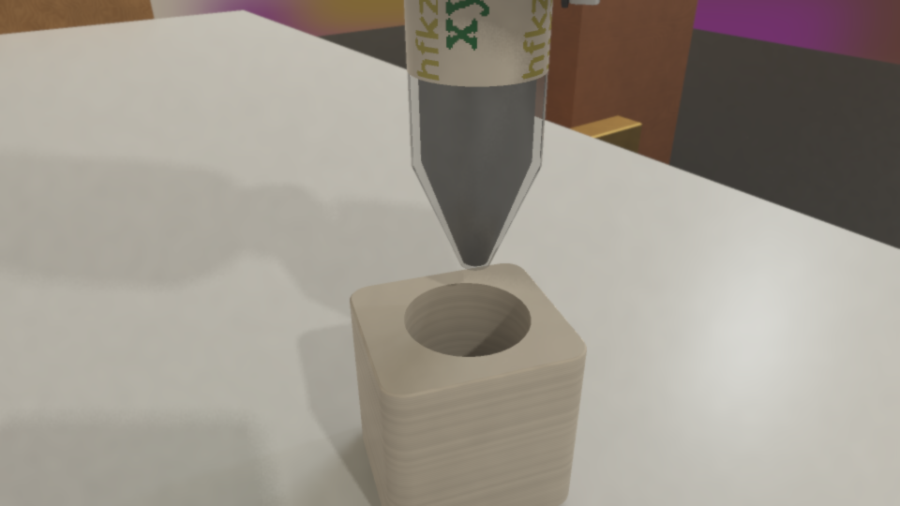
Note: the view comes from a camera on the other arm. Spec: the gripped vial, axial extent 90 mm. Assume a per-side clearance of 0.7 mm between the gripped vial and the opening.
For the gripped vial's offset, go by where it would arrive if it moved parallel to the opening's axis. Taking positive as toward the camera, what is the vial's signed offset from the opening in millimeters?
-7.5 mm

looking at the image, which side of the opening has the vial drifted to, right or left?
right
